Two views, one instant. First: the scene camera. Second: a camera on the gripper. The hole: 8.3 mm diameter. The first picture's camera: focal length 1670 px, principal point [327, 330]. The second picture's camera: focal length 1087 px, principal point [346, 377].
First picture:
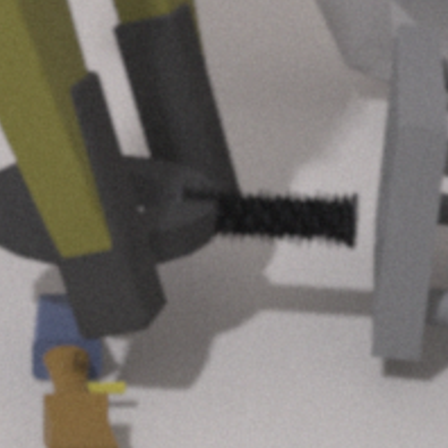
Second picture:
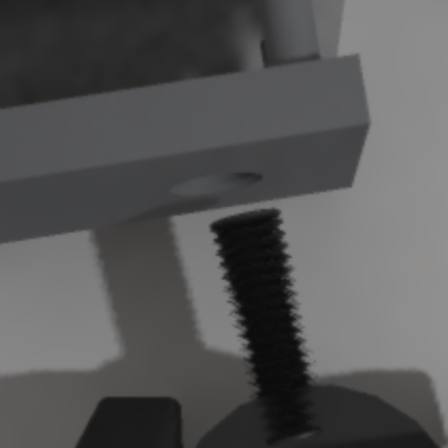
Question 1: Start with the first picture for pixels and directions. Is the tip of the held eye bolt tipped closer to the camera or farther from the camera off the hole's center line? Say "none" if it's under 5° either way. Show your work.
If it were straight, the held eye bolt would be seen about 89° from end-on
It's seen about 86° from end-on
Its rear end leans 89 - 86 = 3° closer to the camera, so its tip points farther from the camera
Answer: none
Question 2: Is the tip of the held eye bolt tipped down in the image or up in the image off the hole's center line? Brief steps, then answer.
Tip at [356, 221]
30 mm back along its center line: [132, 209]
If it were straight, that would be at [134, 198]
The difference has a component of 10.8 px down in the image
At about 7.51 px/mm, that's 10.8 / 7.51 = 1.4 mm
Its rear end leans asin(1.4 / 30) = 3° that way, so its tip points up in the image
Answer: Up
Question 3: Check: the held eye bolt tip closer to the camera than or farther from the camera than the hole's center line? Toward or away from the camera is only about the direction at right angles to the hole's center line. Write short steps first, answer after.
The first picture: tip at [356, 221], hole at [384, 206]
The second picture: tip at [244, 217], hole at [216, 184]
Let g be the gap along the axis, d the offset away from the first picture's camera, and s the offset downward in the first picture
s ≈ 2.3 mm
In the first picture it looks 3.5 mm out along the axis: 1.0 g + 0.04 d = 3.5
In the second picture it looks 2.3 mm across the axis (right is positive): -0.92 d + 0.4 s = 2.3
Solving: g = 3.6 mm, d = -1.5 mm
Answer: Closer
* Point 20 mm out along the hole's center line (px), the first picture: [237, 192]
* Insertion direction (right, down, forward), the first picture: [1.00, 0.10, 0.01]
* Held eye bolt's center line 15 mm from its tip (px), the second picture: [276, 356]
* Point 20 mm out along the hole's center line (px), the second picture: [248, 374]
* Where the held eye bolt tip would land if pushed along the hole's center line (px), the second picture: [238, 183]
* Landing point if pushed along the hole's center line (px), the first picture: [382, 223]
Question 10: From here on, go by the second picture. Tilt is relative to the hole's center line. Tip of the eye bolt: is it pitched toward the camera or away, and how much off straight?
Toward, 2°
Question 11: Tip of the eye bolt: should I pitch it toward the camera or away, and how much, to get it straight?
Away, 2°
